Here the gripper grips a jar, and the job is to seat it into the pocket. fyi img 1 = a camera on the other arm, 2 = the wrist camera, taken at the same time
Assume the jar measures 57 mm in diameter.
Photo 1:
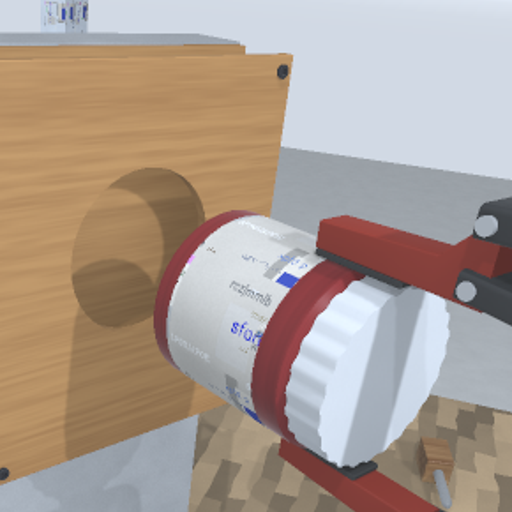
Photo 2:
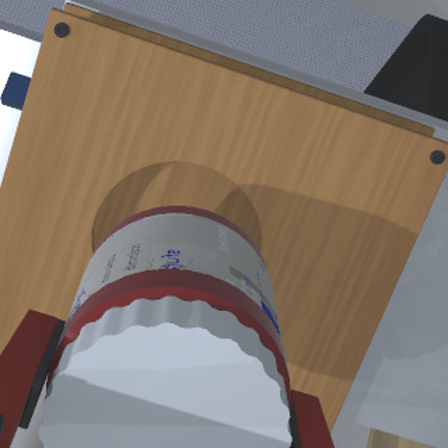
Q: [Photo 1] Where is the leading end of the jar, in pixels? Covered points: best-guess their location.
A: [217, 293]
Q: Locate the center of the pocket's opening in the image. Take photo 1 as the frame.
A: [142, 253]
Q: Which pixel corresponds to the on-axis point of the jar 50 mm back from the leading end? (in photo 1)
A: [332, 352]
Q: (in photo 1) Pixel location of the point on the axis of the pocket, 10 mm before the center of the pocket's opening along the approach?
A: [159, 261]
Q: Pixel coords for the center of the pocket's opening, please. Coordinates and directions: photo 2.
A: [177, 243]
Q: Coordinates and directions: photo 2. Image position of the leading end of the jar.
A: [177, 291]
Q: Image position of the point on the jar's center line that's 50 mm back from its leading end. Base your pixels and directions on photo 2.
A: [169, 385]
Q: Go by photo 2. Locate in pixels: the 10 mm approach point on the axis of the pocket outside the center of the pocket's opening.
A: [175, 254]
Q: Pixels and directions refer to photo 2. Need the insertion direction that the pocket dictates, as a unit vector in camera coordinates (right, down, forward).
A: [0.00, -0.26, 0.97]
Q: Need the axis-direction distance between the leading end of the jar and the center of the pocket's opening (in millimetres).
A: 40.0 mm
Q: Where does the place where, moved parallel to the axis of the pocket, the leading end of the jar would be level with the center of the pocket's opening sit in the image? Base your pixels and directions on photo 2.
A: [181, 241]
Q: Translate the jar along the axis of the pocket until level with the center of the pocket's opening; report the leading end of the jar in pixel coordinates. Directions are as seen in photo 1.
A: [145, 256]
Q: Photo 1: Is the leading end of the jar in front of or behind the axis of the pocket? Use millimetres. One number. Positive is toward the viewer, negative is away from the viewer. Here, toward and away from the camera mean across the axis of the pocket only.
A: -1.8
